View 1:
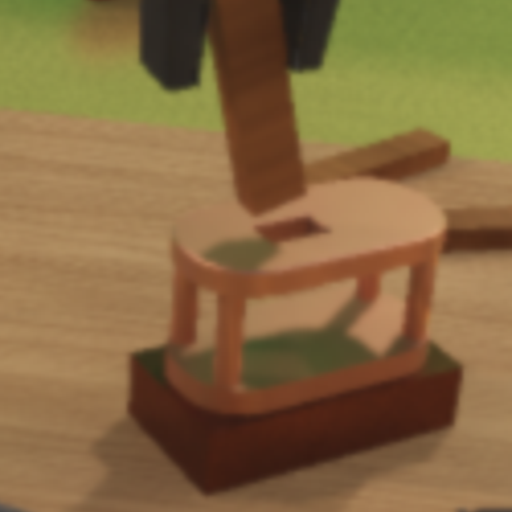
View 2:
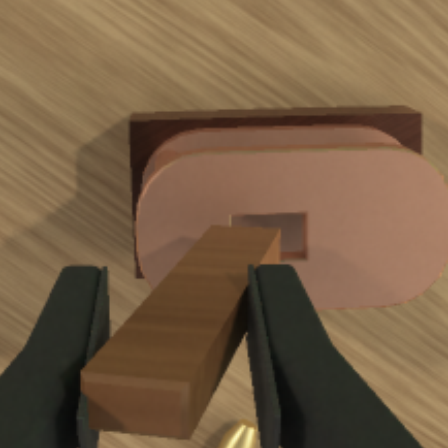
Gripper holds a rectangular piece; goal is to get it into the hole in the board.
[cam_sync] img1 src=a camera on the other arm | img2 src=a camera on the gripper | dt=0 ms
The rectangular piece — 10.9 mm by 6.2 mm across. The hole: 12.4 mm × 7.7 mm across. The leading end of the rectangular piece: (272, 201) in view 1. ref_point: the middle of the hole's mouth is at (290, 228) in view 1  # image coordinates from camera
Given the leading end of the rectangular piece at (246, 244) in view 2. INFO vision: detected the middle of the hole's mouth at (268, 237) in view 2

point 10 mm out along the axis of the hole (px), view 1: (295, 178)
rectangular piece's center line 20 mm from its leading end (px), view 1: (257, 104)
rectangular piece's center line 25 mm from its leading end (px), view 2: (212, 293)
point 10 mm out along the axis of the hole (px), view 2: (275, 253)
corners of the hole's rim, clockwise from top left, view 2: (230, 216), (306, 213), (306, 259), (231, 261)
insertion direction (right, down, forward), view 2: [0.02, -0.21, 0.98]
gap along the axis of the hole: 6 mm
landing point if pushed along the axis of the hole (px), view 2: (243, 235)
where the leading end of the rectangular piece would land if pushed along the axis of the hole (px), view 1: (270, 231)
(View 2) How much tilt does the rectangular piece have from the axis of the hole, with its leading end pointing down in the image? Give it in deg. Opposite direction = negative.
-1
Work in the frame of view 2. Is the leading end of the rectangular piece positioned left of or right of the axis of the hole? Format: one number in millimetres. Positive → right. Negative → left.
-4
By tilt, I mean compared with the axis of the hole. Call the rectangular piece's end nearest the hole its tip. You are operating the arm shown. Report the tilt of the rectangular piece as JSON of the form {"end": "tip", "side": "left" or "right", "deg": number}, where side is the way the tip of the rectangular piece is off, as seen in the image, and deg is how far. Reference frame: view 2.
{"end": "tip", "side": "right", "deg": 14}
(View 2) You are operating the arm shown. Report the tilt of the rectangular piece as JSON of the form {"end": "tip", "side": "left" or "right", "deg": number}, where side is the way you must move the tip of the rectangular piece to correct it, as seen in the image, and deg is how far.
{"end": "tip", "side": "left", "deg": 14}
